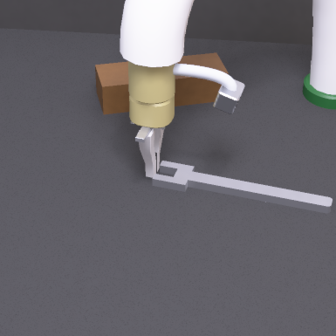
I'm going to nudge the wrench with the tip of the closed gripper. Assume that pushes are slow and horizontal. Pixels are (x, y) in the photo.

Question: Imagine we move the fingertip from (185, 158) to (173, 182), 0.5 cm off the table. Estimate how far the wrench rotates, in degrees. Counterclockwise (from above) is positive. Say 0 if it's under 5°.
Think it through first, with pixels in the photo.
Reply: In the photo, it goes mostly down.
The center of mass is at (234, 187).
The push's line passes left of the center of mass.
Pushing down, left of the center of mass, turns it counterclockwise.
Answer: 19
